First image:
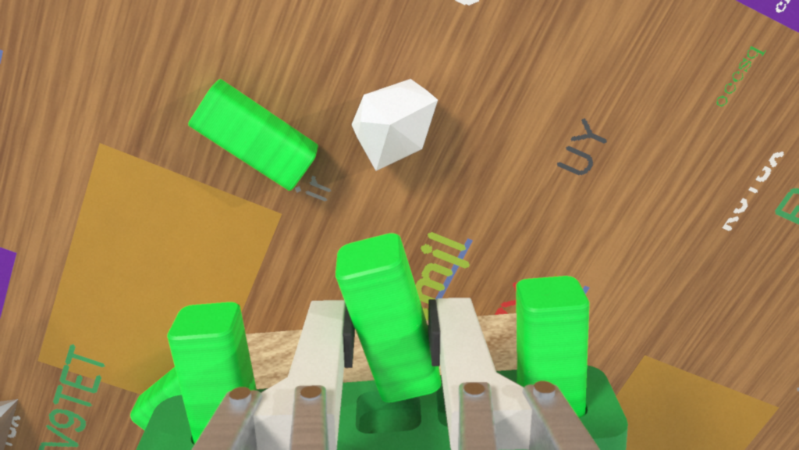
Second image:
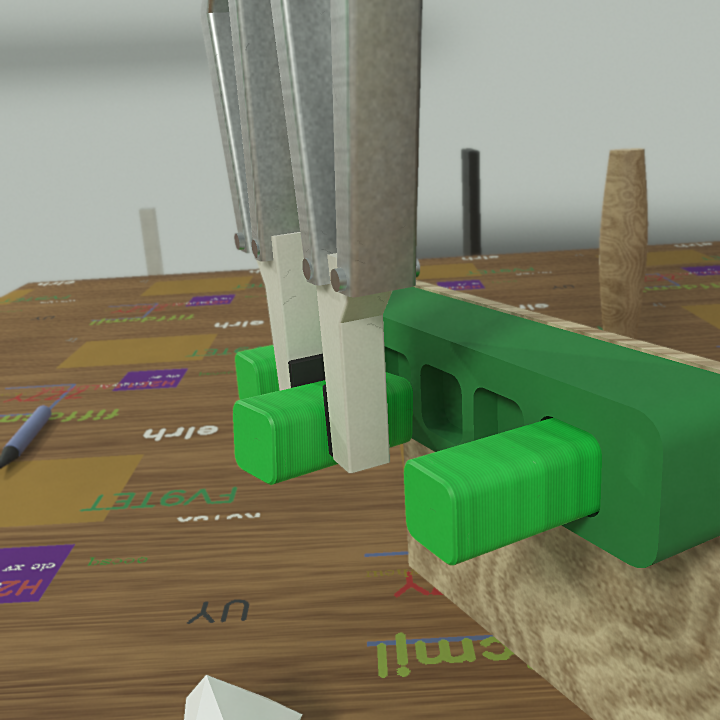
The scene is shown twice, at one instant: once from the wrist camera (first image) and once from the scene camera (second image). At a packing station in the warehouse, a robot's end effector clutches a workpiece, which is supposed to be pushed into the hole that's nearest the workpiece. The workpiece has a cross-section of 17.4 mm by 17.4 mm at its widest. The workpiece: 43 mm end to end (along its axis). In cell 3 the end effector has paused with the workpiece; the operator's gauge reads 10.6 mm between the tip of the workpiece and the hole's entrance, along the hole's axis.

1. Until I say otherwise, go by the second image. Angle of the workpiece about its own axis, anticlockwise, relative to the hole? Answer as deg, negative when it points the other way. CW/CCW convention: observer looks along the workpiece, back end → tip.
0

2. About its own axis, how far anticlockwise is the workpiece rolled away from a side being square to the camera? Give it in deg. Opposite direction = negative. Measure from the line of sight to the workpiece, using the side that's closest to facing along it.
-24

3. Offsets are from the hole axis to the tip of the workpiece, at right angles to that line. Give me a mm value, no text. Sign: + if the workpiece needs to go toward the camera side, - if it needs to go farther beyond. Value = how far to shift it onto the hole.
6.6

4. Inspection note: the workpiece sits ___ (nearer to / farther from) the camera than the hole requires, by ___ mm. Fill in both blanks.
Farther from, 6.6 mm

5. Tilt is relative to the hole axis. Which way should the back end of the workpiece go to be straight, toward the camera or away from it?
Away from the camera, by 12°.
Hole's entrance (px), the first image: (388, 410)
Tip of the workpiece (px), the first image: (410, 378)
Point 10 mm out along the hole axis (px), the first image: (385, 382)
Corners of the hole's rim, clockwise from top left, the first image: (357, 392), (419, 387), (422, 429), (354, 434)
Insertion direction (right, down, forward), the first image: [0.08, 0.91, 0.41]
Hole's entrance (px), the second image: (440, 403)
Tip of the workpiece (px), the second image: (391, 404)
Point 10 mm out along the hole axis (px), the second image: (408, 412)
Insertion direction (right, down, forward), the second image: [0.87, -0.19, 0.45]
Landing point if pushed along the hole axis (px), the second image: (425, 396)
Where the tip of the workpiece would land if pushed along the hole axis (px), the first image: (413, 408)
